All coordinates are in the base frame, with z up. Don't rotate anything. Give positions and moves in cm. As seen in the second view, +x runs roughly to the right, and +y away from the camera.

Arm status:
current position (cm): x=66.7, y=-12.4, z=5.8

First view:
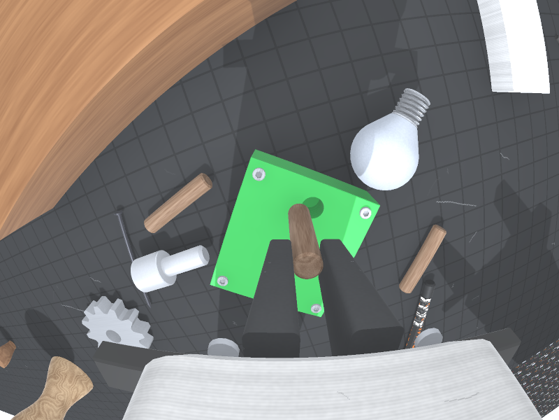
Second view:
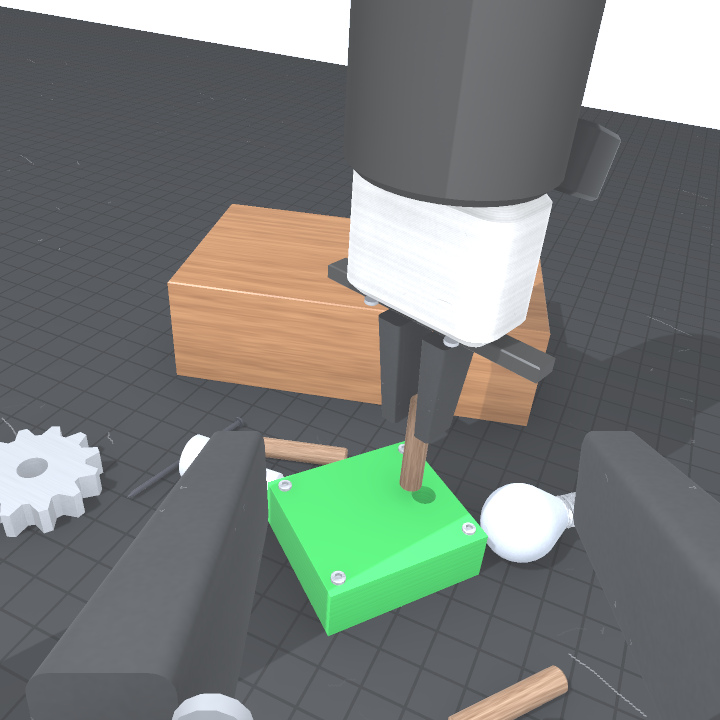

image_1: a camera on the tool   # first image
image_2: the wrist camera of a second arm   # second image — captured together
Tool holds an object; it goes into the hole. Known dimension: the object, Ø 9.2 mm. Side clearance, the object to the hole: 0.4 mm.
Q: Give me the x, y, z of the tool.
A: x=66.7, y=-12.4, z=5.8
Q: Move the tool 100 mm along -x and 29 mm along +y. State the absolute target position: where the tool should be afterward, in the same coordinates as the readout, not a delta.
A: x=56.7, y=-9.5, z=5.8
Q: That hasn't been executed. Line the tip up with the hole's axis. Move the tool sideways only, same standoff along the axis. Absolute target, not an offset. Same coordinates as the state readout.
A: x=67.3, y=-12.7, z=5.8
